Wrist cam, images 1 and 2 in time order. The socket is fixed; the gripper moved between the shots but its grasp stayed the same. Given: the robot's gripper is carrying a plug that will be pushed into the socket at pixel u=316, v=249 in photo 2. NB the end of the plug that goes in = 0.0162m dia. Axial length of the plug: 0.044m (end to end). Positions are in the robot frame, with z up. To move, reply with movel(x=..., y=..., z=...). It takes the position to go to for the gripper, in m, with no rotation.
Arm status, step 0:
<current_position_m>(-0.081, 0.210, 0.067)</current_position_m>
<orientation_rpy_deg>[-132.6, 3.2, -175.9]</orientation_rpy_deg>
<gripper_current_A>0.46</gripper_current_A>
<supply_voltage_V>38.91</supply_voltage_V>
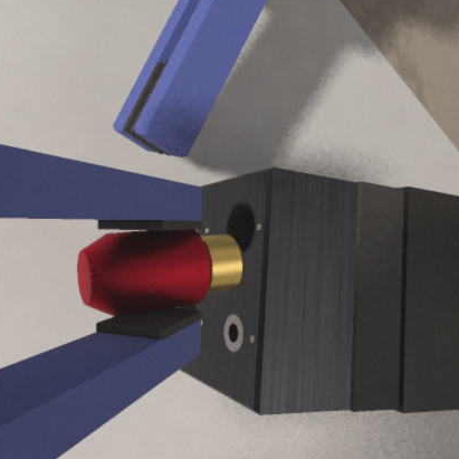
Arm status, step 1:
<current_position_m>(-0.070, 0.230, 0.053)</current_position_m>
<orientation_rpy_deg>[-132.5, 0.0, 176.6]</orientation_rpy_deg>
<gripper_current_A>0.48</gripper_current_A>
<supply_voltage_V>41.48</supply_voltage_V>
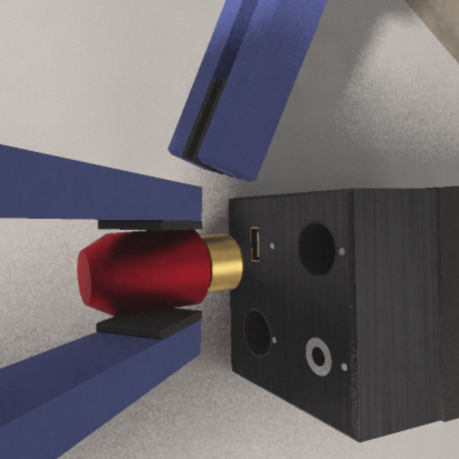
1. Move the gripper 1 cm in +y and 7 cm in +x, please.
movel(x=0.000, y=0.240, z=0.053)

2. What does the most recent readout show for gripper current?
0.48 A
